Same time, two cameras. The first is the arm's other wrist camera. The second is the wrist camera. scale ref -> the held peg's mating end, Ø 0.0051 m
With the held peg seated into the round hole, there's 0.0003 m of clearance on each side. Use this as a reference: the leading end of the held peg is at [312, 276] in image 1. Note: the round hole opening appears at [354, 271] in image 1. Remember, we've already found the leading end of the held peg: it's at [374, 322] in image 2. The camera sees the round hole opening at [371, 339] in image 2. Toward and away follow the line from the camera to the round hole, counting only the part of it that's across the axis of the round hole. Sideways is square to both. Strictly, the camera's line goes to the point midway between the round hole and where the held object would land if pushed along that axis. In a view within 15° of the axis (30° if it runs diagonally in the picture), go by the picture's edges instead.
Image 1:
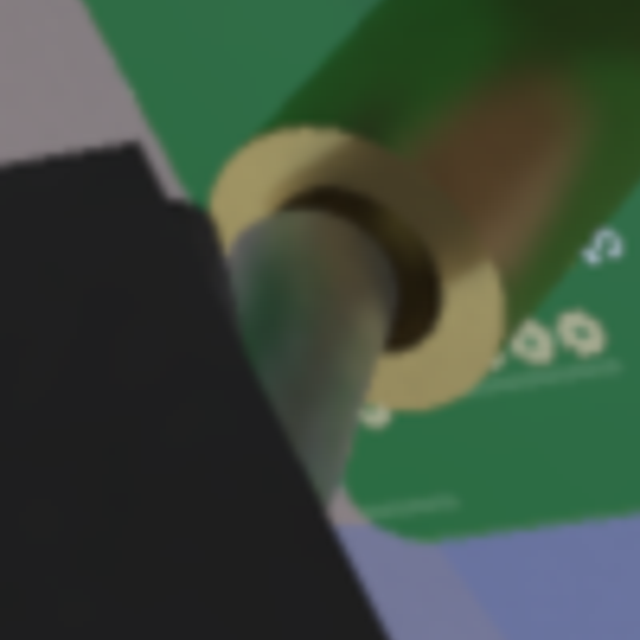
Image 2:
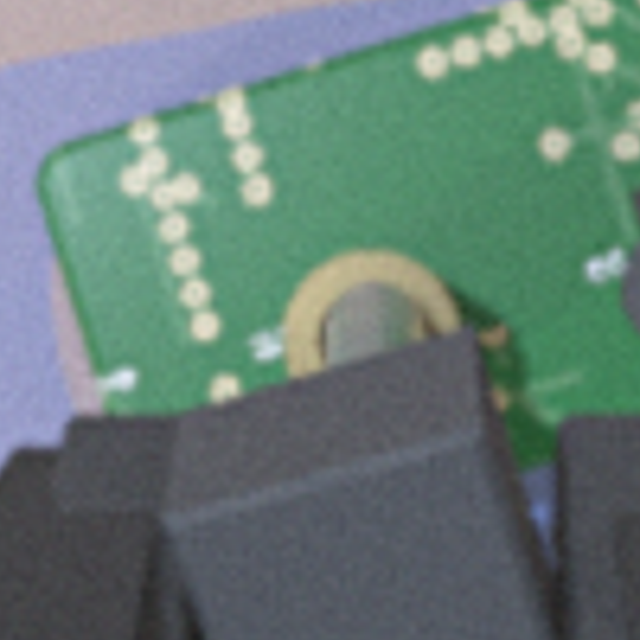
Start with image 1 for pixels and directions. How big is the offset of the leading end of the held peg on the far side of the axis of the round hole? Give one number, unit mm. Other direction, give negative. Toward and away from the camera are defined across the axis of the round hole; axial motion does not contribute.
0
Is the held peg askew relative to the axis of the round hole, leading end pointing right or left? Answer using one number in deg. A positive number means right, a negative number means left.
-12.0
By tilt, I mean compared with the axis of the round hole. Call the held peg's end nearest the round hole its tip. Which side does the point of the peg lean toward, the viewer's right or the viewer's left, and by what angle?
The viewer's left, 12.0°
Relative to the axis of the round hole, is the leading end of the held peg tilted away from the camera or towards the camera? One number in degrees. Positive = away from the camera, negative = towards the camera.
14.2
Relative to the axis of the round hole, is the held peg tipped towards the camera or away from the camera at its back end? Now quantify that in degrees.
14.2° towards
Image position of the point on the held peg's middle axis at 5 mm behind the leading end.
[279, 370]
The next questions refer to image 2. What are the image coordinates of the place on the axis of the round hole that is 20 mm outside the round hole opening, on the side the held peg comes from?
[355, 348]
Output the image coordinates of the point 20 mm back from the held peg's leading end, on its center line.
[373, 463]
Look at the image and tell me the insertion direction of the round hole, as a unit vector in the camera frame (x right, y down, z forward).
[0.03, -0.04, 1.00]
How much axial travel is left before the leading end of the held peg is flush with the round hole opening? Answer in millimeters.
1 mm
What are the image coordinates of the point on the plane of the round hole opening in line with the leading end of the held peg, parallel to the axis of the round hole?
[375, 322]
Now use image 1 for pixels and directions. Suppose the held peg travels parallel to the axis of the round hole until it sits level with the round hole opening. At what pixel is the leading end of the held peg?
[324, 261]
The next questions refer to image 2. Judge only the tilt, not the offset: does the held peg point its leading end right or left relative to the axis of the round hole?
Left
